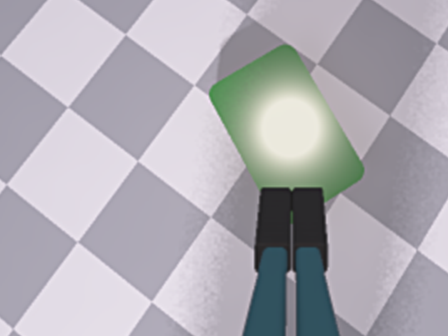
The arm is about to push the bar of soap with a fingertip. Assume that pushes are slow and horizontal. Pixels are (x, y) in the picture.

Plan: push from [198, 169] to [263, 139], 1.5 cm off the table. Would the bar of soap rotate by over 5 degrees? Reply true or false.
false
